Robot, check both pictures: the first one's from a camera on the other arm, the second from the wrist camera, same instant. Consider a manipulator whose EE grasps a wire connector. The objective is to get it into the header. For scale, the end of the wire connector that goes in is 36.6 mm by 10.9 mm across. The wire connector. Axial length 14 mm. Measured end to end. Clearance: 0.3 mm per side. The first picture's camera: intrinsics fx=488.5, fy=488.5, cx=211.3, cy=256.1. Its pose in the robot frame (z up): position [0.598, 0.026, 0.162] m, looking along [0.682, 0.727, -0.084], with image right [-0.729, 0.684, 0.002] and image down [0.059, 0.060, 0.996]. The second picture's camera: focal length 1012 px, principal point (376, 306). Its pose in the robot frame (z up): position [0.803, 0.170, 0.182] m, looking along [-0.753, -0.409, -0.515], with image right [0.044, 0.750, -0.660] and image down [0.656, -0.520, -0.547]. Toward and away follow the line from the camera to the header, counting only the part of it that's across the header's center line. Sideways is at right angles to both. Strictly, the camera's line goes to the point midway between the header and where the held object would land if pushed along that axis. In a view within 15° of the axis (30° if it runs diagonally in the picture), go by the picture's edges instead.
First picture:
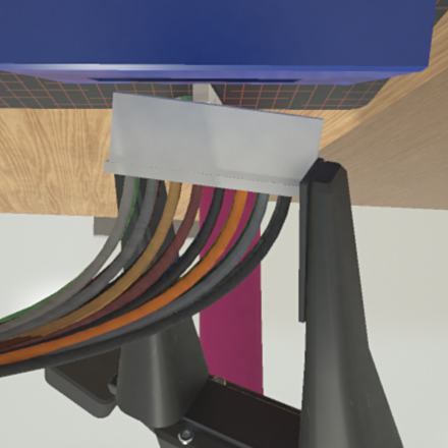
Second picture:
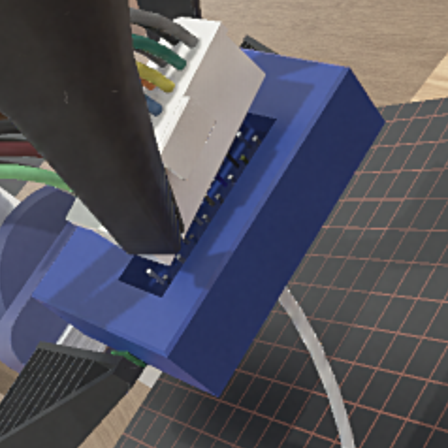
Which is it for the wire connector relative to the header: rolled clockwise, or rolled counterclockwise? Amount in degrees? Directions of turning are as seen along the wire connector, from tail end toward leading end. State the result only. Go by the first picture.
counterclockwise, 2 deg
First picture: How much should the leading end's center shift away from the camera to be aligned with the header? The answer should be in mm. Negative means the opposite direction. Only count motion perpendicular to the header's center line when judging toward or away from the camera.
0.2
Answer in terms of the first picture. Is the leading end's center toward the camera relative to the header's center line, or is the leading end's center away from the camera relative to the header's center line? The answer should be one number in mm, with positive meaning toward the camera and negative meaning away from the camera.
0.2
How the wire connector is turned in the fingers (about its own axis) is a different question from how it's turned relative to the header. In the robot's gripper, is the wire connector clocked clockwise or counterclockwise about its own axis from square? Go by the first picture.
clockwise
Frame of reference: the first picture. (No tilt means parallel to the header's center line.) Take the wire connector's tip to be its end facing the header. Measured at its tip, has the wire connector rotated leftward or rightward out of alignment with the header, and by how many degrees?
Rightward, 7°
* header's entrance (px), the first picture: (195, 80)
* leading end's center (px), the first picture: (219, 104)
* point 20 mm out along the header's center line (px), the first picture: (195, 190)
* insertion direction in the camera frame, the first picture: [0.01, -0.96, -0.29]
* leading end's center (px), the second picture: (197, 163)
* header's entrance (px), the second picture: (197, 198)
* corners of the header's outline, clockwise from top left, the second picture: (231, 108), (276, 118), (161, 297), (117, 280)
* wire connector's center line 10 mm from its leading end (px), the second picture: (159, 133)
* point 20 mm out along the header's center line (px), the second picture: (128, 127)
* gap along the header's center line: 4.2 mm
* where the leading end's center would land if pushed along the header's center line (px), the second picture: (210, 178)
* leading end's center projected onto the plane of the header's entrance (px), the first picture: (219, 80)
